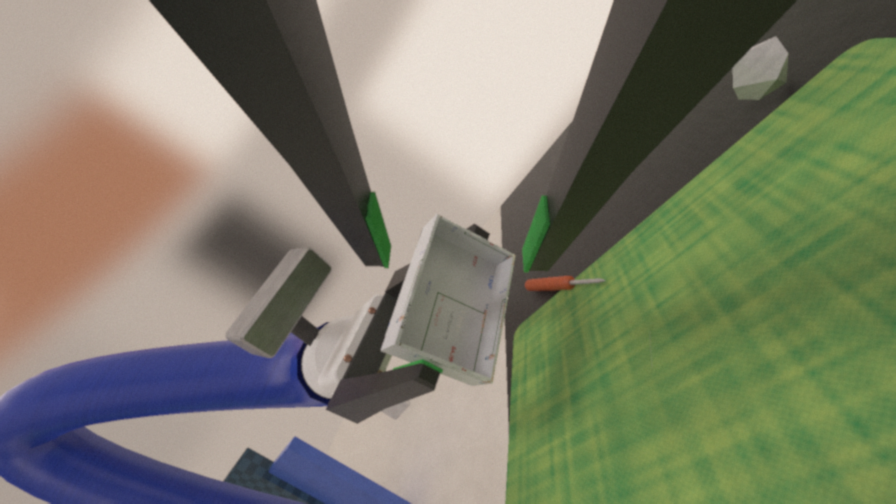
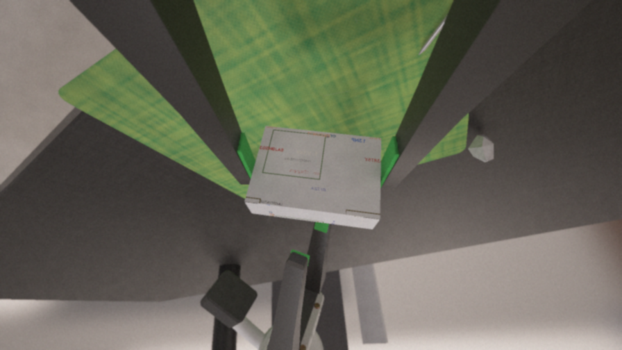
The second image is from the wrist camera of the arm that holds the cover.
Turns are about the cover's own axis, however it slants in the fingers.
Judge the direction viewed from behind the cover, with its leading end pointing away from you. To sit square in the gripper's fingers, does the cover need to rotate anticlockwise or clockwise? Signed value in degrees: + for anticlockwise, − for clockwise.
+6

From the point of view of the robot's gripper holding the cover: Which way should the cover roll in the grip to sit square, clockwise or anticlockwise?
anticlockwise

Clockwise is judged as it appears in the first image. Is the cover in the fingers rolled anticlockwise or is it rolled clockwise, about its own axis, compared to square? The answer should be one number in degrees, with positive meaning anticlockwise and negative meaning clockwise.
+6

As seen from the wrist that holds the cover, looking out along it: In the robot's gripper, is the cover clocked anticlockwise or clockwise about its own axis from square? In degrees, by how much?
clockwise, 6°
